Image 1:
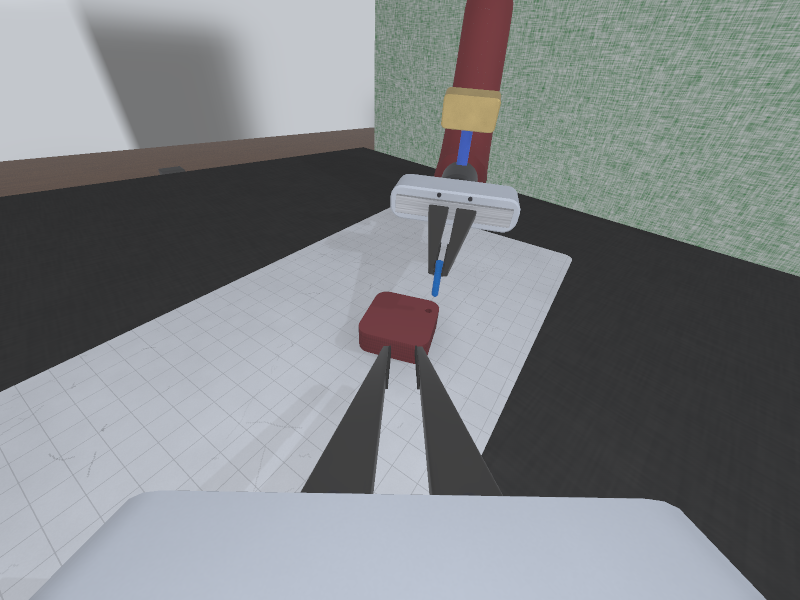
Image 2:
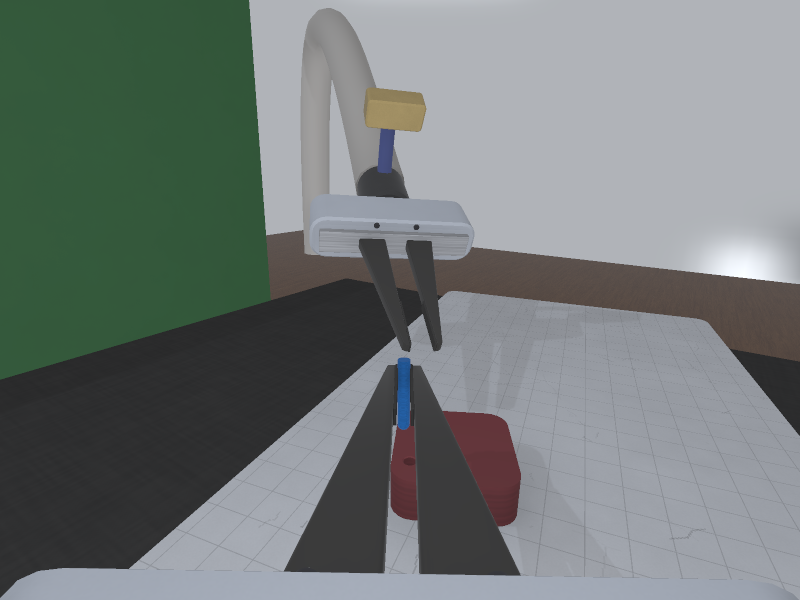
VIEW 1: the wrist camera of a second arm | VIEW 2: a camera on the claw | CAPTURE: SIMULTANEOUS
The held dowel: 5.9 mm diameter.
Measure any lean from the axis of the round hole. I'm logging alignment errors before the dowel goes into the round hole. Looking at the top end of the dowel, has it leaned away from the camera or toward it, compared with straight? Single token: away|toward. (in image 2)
away
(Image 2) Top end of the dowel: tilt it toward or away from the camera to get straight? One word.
toward
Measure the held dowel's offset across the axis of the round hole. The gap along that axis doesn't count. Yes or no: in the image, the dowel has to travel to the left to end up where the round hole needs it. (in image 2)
No
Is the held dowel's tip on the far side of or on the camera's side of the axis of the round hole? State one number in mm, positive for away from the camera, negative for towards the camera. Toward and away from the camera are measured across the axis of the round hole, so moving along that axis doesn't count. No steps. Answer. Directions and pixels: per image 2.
+0.6
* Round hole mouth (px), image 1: (428, 310)
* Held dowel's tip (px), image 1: (434, 296)
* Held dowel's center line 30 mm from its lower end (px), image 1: (438, 267)
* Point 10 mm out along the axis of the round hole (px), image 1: (429, 301)
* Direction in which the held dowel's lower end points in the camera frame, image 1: [-0.05, 0.77, 0.63]
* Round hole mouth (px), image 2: (409, 460)
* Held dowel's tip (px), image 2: (403, 428)
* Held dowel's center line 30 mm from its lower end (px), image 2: (404, 370)
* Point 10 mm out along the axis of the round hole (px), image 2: (410, 442)
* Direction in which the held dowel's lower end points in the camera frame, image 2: [-0.01, 0.97, 0.24]
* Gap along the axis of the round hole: 17.0 mm
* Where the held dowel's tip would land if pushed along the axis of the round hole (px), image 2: (402, 459)
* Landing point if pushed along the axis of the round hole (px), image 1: (432, 311)
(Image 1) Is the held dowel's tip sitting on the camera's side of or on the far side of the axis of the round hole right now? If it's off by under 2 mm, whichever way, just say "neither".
neither
